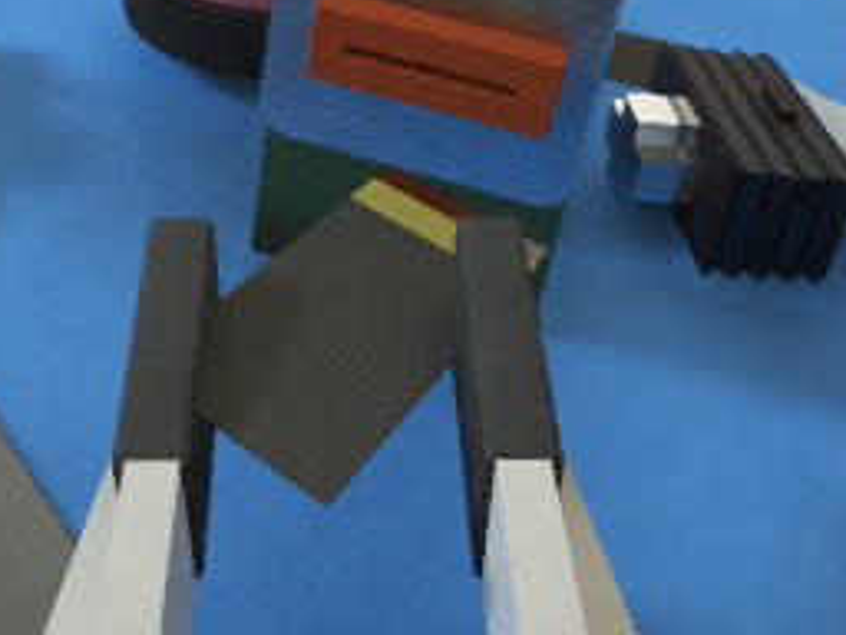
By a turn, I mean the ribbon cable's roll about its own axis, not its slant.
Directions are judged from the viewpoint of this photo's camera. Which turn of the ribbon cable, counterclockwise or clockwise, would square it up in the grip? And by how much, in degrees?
counterclockwise, 12 degrees

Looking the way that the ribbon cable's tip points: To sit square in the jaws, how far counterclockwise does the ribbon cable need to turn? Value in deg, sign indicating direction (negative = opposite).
+12

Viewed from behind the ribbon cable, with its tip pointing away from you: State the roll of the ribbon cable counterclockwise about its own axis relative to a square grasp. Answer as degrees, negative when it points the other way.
-12

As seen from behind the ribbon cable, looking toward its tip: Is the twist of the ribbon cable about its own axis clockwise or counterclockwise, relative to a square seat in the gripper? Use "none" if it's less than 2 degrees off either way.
clockwise
